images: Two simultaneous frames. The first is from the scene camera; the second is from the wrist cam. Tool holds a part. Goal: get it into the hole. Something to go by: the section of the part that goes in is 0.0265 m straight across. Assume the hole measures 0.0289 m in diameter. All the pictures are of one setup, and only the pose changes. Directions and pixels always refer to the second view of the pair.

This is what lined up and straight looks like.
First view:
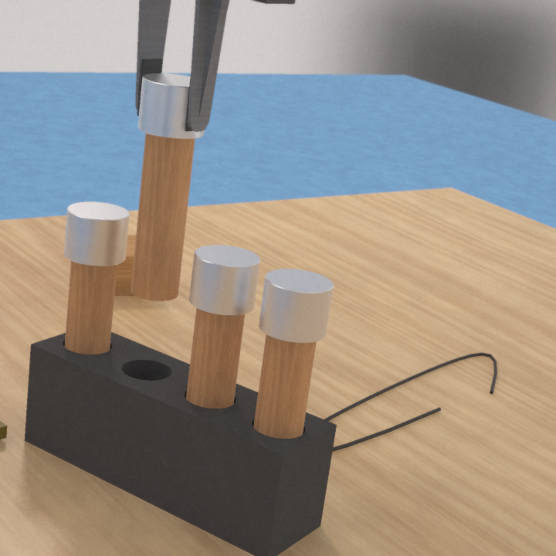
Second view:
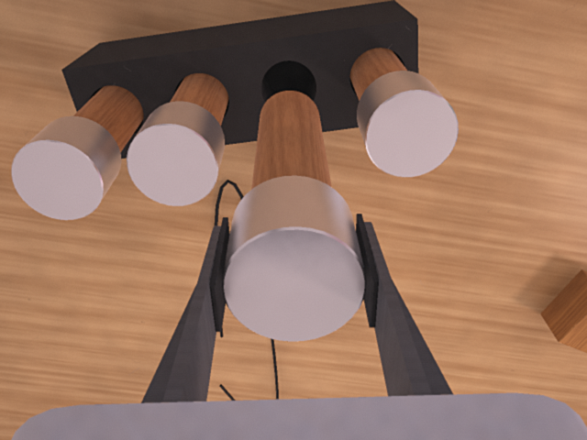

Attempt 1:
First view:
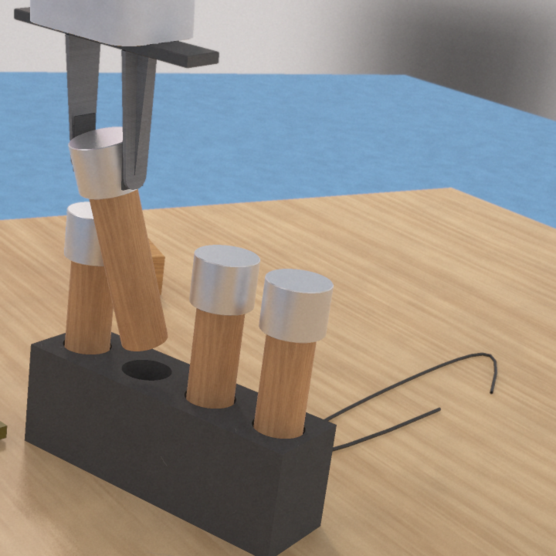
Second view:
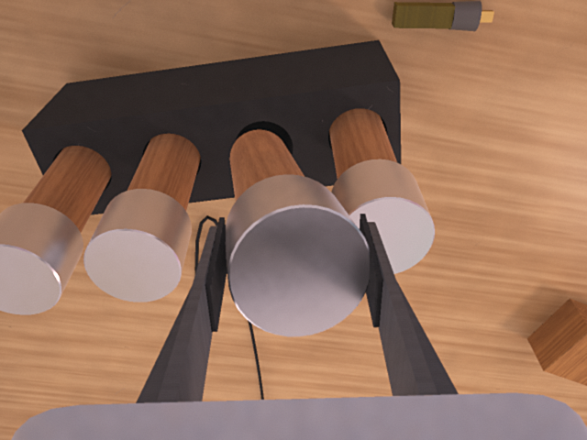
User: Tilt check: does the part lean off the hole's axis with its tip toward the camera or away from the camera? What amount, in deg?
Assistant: away, 15°
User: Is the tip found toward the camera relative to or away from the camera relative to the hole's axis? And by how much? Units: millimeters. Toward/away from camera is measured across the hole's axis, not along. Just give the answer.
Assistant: toward, 5 mm
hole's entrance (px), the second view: [263, 148]
